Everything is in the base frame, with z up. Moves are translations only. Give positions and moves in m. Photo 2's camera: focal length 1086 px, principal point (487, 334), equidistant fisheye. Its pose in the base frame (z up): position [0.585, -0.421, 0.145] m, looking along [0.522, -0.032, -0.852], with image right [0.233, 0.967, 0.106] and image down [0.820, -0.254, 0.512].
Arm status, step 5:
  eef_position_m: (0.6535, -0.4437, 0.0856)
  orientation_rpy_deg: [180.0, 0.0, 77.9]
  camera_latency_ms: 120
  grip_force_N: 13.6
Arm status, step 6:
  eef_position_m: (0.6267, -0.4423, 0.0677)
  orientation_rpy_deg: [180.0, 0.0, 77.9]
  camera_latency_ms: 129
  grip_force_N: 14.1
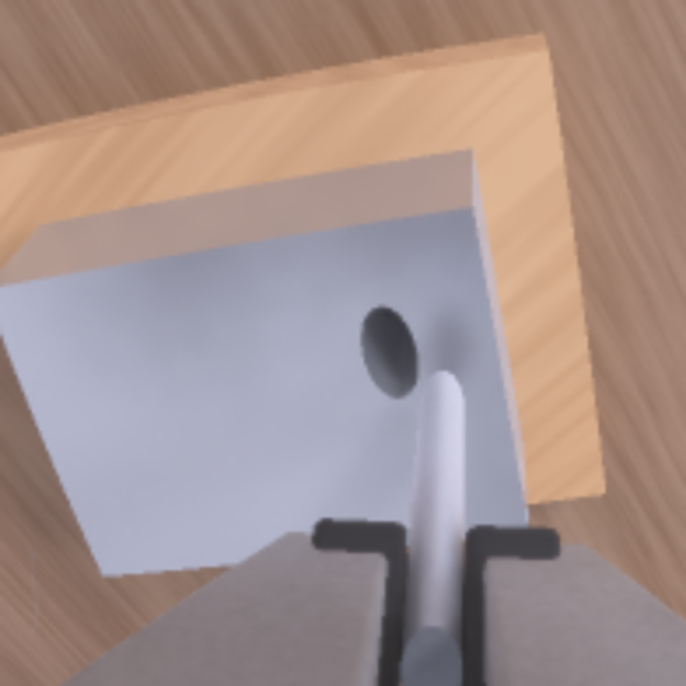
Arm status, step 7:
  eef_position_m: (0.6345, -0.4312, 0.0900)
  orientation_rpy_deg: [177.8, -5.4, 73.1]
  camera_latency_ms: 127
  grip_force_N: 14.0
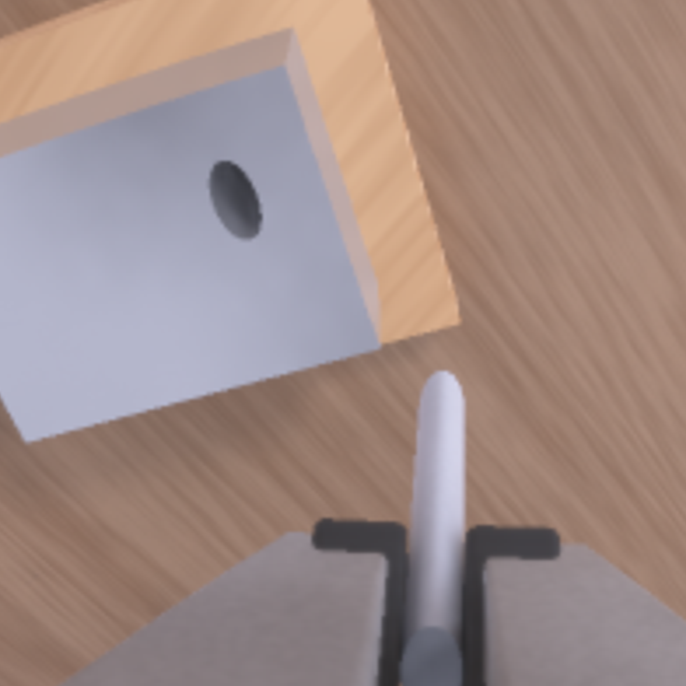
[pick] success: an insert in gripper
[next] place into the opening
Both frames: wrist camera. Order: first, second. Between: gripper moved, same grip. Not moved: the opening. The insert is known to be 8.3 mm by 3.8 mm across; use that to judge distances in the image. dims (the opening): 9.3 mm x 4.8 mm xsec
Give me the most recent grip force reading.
14.0 N
